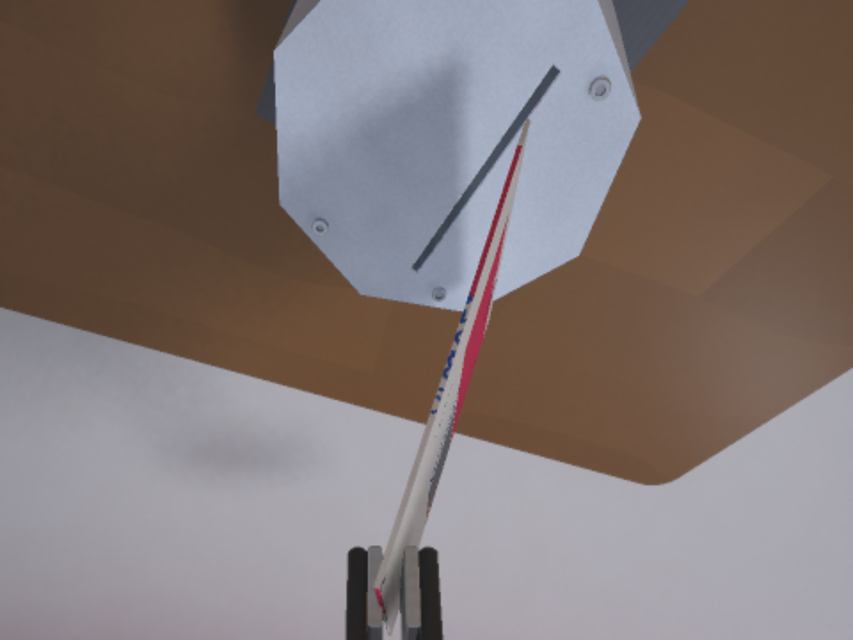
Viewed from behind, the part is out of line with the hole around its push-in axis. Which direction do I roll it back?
Clockwise

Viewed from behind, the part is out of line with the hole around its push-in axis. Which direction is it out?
Counterclockwise

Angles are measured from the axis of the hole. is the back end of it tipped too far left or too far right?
left

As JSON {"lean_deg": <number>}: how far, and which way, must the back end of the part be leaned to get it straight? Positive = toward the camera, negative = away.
{"lean_deg": 13}

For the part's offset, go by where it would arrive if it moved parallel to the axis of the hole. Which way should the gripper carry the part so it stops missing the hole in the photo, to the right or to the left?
It should carry it to the left.

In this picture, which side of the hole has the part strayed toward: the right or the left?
It has strayed toward the right.

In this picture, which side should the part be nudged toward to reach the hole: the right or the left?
It should be nudged toward the left.

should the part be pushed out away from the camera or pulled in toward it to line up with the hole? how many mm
pushed out away from the camera, 1.1 mm

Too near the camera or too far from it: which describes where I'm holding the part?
Too near the camera.

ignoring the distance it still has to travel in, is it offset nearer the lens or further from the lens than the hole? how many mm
nearer the lens, 1.1 mm
